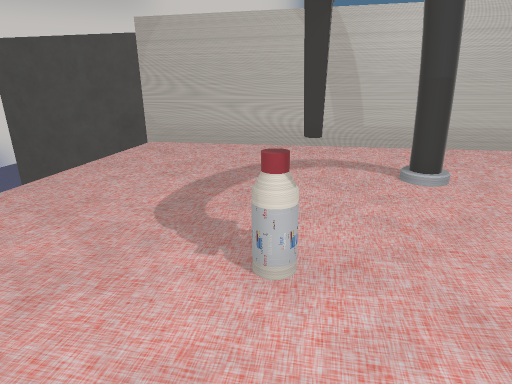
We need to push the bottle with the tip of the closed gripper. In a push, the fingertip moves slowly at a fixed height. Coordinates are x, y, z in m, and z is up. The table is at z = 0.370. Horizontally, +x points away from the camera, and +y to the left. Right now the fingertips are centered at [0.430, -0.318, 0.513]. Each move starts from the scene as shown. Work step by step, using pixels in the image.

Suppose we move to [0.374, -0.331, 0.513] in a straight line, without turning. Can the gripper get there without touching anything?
Path of the gripper's tip: [313, 136] to [344, 148]
Height above the table: 0.143 m to 0.143 m
Nothing is in the way.
Answer: Yes

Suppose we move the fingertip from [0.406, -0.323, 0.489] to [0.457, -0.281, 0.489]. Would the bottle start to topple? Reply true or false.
Center of mass: [274, 220]
Path: [322, 170] to [270, 157]
The push is 0.119 m up, and the edge of the base is 0.024 m past the center of mass.
Tipping takes table friction over about 0.2, and most tables have more.
Answer: true
